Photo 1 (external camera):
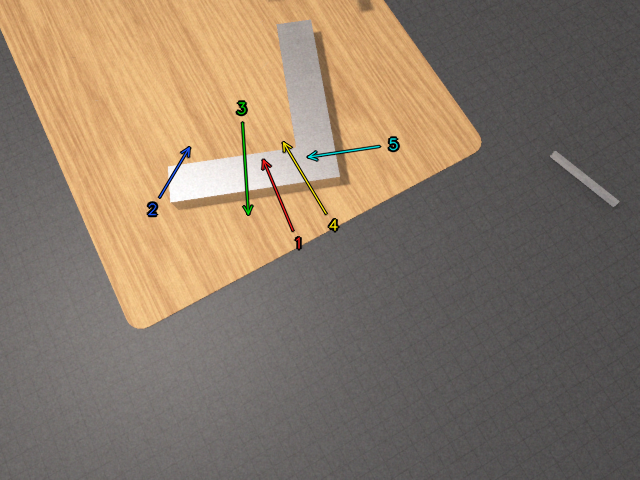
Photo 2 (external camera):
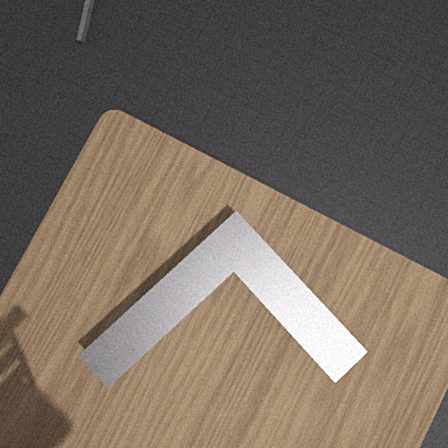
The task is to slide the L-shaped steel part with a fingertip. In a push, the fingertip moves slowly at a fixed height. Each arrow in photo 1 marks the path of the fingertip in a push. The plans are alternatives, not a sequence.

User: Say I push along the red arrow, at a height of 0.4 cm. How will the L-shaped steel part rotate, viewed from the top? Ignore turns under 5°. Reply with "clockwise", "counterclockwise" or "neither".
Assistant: clockwise

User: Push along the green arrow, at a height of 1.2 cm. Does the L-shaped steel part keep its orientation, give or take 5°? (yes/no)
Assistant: no
